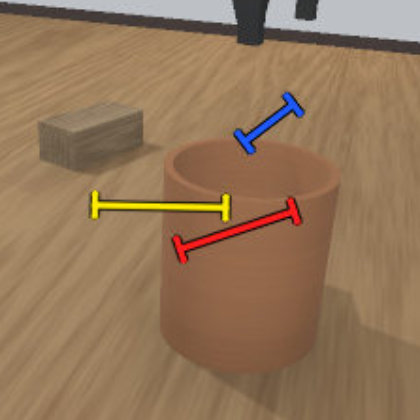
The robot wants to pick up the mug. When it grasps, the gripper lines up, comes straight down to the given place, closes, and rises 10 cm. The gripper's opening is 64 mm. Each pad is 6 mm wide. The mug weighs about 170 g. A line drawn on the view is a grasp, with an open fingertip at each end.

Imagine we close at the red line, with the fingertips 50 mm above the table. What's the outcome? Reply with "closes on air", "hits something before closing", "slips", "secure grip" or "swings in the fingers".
hits something before closing
